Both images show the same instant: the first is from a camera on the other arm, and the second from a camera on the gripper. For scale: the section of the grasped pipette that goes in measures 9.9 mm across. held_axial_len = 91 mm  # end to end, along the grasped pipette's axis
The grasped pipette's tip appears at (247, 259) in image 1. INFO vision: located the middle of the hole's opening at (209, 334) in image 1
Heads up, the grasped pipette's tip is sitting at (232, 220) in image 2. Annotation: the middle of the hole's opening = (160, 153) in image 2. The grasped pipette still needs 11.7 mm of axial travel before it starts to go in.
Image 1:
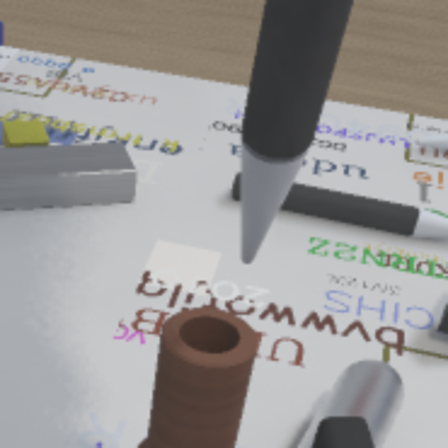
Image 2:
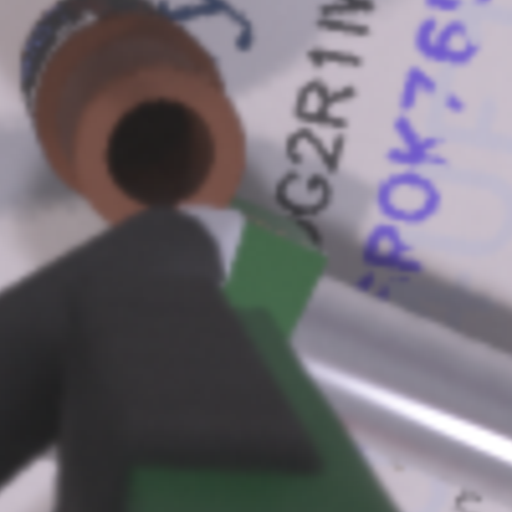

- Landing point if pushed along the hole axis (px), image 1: (235, 318)
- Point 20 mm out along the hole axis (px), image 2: (183, 186)
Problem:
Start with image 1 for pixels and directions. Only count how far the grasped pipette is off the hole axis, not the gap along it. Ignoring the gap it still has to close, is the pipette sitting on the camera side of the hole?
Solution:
No
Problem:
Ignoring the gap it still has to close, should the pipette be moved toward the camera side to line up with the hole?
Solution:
Yes
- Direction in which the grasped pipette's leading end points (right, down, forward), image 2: [0.32, -0.26, 0.91]
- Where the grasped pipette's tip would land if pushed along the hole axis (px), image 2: (216, 199)
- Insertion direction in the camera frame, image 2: [-0.01, -0.29, 0.96]
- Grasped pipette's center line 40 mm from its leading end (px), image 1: (296, 53)
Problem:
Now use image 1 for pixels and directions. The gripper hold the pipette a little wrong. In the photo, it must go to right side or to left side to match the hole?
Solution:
Left side
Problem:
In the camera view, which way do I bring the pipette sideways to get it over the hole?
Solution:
To the left
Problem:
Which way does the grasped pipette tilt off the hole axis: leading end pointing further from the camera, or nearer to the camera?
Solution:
Further
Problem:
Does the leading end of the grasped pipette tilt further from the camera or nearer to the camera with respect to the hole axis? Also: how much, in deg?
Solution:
Further, 19°
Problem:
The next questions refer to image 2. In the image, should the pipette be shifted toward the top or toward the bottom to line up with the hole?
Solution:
Toward the top
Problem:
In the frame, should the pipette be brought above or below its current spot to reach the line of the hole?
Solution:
Above
